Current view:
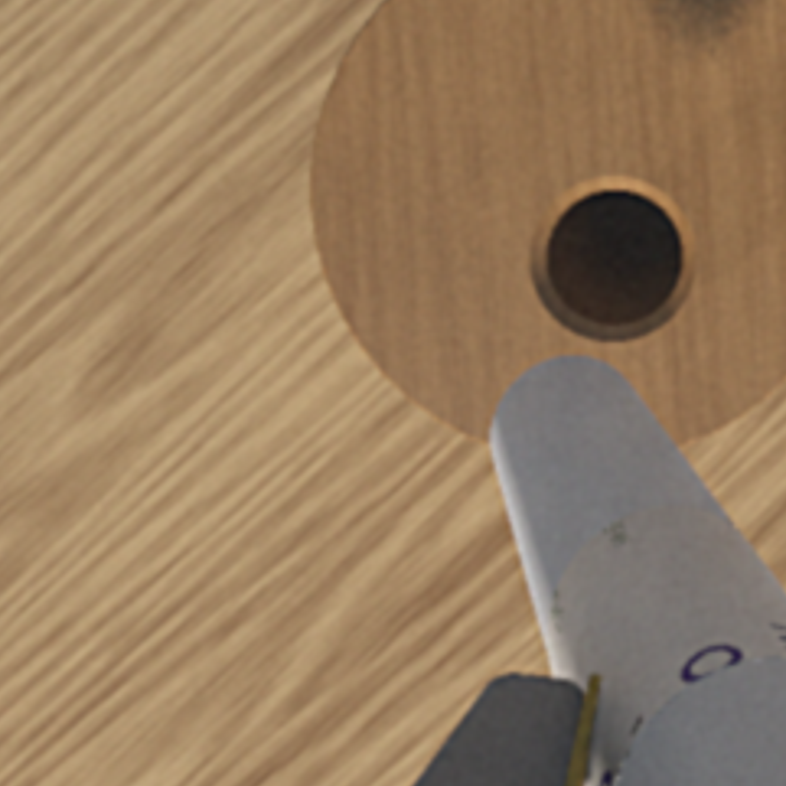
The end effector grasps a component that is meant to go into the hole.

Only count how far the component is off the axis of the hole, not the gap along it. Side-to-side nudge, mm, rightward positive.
1.6 mm
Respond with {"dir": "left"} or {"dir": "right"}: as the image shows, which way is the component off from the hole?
{"dir": "left"}
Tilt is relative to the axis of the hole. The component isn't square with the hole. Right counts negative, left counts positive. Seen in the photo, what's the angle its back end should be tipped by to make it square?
16°
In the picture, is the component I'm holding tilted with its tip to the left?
Yes
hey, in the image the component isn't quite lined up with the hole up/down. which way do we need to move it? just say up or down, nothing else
up
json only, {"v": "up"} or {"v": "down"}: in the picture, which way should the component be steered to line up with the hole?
{"v": "up"}
